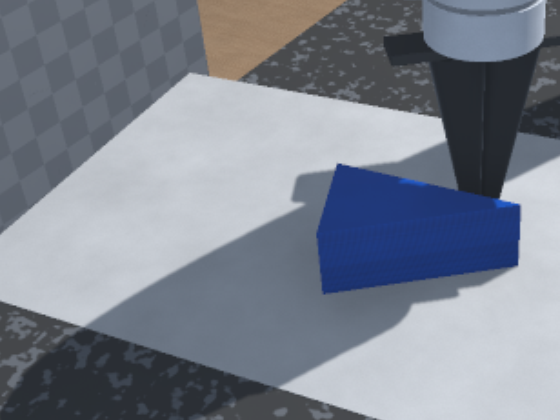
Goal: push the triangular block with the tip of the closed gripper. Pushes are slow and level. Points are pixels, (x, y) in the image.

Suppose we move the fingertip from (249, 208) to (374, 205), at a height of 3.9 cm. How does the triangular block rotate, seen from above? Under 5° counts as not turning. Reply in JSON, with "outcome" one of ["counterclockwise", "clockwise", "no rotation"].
{"outcome": "no rotation"}
